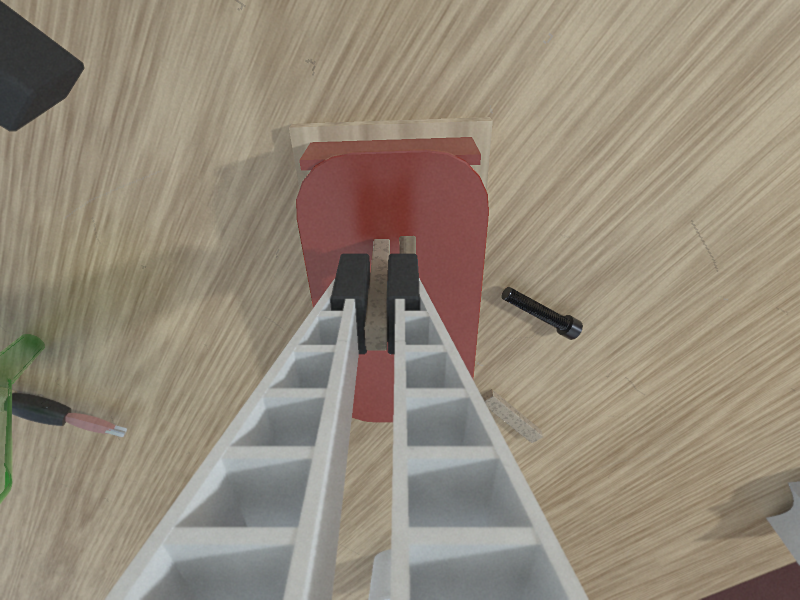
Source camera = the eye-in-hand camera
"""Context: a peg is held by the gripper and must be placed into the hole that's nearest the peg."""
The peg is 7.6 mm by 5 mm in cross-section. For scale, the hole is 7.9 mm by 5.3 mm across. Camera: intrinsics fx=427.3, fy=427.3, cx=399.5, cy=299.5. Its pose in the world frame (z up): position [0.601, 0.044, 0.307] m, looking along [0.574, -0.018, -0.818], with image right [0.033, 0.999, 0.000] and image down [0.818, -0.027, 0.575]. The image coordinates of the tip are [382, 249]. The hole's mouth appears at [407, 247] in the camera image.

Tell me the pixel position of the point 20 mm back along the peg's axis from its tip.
[379, 284]
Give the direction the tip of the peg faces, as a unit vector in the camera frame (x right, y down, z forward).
[0.00, -0.58, 0.82]
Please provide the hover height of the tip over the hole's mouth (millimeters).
1
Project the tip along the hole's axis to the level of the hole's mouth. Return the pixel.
[382, 248]
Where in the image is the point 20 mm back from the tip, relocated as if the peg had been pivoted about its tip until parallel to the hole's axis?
[379, 283]
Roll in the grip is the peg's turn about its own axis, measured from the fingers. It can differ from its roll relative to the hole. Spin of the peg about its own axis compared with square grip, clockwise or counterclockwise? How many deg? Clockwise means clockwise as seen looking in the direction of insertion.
0 degrees
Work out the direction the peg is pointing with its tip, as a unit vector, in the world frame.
[-0.01, 0.00, -1.00]
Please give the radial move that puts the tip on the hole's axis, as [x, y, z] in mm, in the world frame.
[-0.1, 8.1, 0.0]
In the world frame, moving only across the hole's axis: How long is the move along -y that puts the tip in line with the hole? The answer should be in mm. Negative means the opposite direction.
-8
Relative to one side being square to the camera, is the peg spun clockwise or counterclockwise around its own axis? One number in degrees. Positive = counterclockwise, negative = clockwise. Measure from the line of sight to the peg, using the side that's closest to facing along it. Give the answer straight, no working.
5
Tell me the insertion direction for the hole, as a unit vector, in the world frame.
[0.00, 0.00, -1.00]
